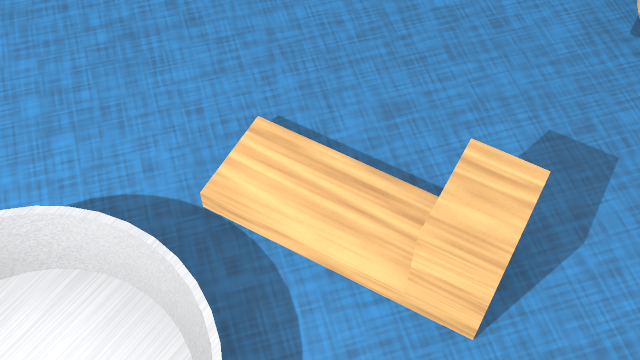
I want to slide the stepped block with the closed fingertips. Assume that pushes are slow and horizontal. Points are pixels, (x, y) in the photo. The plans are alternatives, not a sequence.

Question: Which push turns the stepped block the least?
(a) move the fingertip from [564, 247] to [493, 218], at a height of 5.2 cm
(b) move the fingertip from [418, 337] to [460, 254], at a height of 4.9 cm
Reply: (a)

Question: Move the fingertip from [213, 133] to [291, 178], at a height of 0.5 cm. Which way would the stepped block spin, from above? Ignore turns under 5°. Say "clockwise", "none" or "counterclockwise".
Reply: none

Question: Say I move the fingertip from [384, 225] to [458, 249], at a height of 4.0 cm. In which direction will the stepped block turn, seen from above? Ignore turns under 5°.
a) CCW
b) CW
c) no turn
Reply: a
